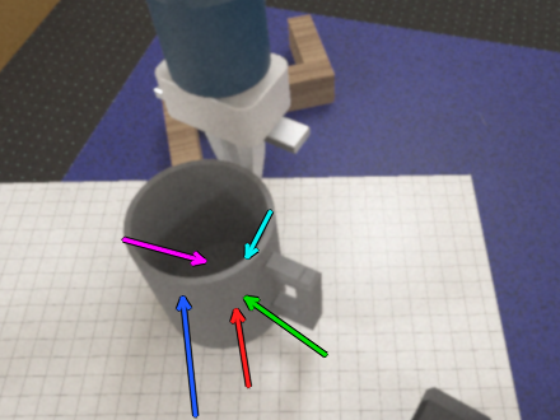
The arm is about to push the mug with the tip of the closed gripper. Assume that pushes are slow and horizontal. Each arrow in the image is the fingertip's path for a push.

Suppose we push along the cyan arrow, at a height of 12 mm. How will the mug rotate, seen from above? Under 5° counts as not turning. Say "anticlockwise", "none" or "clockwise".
none
